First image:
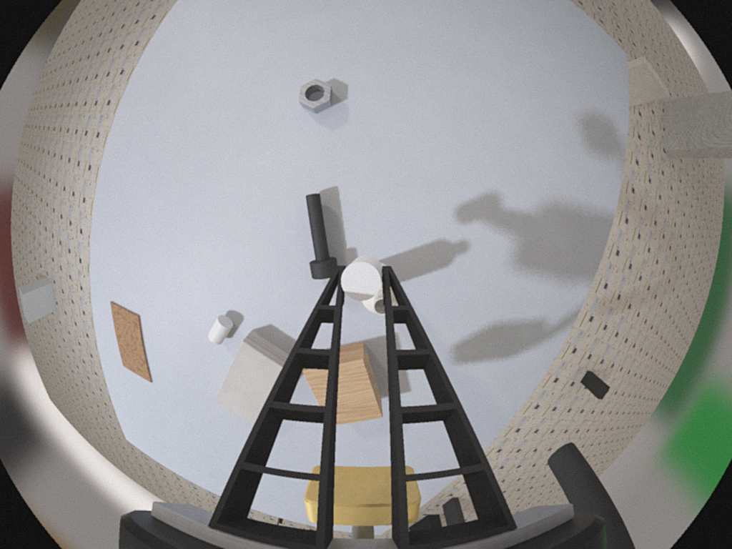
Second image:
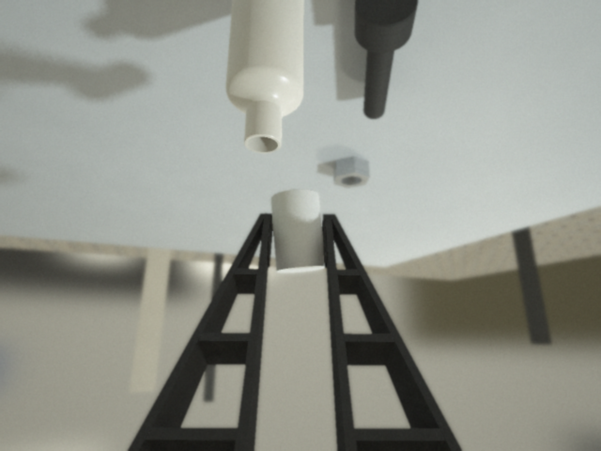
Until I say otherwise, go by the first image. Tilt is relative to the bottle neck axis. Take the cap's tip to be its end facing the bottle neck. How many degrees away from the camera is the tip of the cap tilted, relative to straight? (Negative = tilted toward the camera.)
4°

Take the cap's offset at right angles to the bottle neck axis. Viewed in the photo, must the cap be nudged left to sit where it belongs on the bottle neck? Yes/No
No

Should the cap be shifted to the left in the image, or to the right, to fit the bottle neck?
It should be shifted to the right.

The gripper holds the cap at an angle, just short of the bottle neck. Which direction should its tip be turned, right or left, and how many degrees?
Left, 5 degrees

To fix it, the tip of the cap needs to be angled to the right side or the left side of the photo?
It needs to be angled to the left side.

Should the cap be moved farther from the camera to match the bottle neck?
Yes

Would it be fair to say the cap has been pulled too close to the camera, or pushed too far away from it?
pulled

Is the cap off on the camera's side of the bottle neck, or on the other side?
the camera's side
